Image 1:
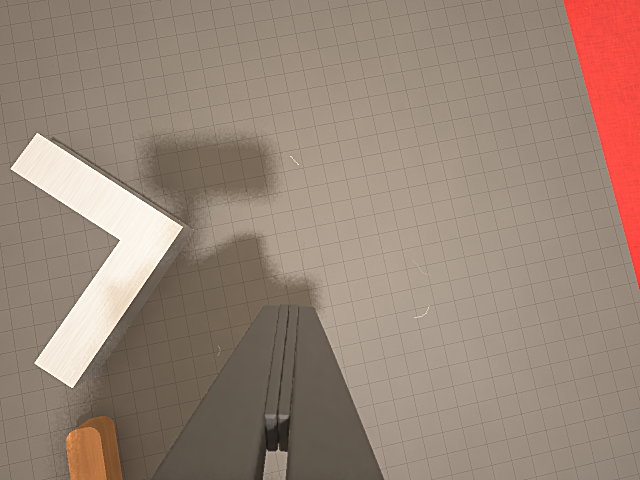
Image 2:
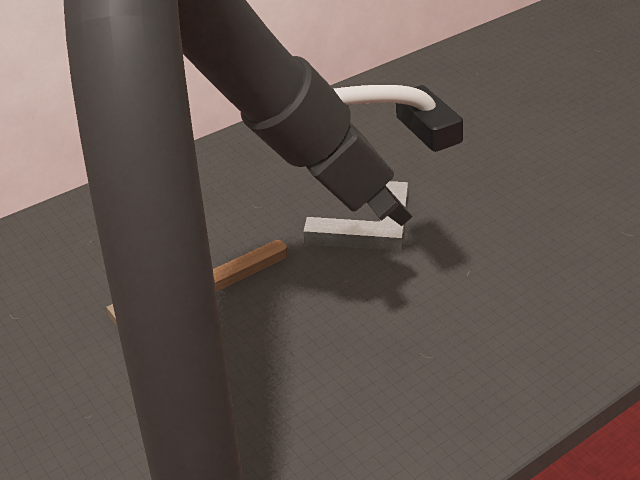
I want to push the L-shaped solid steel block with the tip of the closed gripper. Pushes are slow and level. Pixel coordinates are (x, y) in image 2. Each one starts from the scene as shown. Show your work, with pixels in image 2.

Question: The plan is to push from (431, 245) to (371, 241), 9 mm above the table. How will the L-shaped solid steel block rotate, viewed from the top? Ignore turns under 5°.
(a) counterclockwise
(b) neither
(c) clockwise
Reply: Center of mass: (370, 222)
Looking along the push, its line passes 31 mm left of the center of mass.
Pushing on the left turns it clockwise.
Answer: c

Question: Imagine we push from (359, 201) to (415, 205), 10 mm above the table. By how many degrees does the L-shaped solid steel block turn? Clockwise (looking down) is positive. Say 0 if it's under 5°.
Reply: Center of mass: (370, 222)
Looking along the push, its line passes 33 mm left of the center of mass.
Pushing on the left turns it clockwise.
Answer: 32

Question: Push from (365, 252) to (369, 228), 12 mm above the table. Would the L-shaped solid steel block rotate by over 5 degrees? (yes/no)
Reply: Center of mass: (370, 222)
The line of the push goes through the center of mass.
That leaves almost no lever to turn it.
Answer: no

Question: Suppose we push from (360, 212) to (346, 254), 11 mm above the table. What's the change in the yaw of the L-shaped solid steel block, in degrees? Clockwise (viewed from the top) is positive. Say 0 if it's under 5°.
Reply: Center of mass: (370, 222)
Looking along the push, its line passes 14 mm right of the center of mass.
Pushing on the right turns it counterclockwise.
Answer: -41

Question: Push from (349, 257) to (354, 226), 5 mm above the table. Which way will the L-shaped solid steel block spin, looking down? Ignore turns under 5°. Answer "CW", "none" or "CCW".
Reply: Center of mass: (370, 222)
Looking along the push, its line passes 16 mm left of the center of mass.
Pushing on the left turns it clockwise.
Answer: CW
